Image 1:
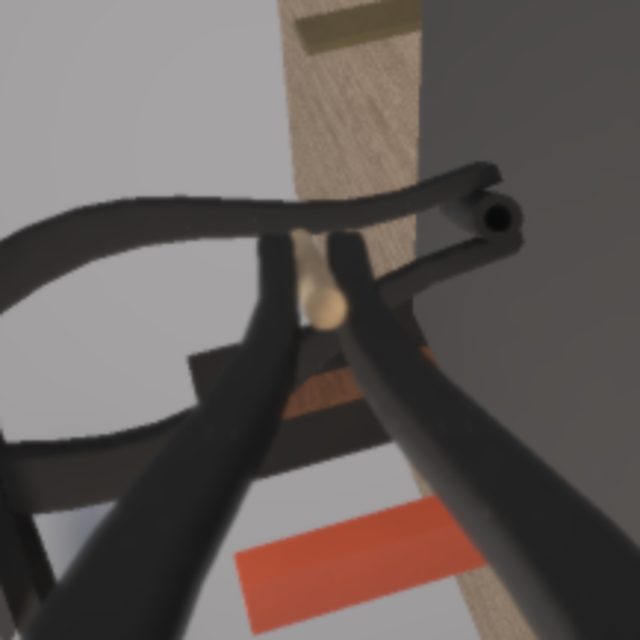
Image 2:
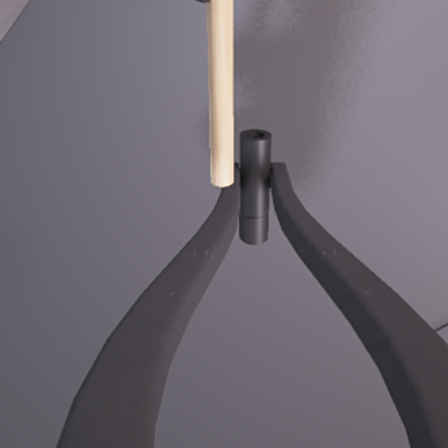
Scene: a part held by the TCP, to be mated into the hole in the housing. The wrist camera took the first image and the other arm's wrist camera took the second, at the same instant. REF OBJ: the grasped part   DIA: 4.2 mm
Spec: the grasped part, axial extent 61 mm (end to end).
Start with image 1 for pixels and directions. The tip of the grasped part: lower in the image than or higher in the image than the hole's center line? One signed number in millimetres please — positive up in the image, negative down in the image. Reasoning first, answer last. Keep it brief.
Tip at x=300, y=242, hole at x=498, y=218
Gap along the axis ≈ 3.5 mm
Pushed straight in, it lands at x=299, y=240
Its miss has a component of 21.7 px down in the image
Scale that way ≈ 5.93 px/mm
Offset = 21.7 / 5.93 = 3.7 mm
Final answer: -3.7
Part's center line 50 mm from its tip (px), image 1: x=318, y=290
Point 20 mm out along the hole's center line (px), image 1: x=531, y=229
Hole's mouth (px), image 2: x=255, y=134
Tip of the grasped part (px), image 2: x=222, y=181
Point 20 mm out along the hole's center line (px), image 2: x=256, y=58
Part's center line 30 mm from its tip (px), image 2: x=219, y=18
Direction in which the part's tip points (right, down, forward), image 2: [0.01, 0.93, 0.37]
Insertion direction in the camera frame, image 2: [0.01, 0.93, 0.37]
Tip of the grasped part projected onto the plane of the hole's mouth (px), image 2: x=222, y=197
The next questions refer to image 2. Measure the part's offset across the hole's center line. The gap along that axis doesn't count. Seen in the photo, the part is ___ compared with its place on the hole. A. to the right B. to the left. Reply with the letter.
B
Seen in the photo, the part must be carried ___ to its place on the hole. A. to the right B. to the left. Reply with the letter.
A
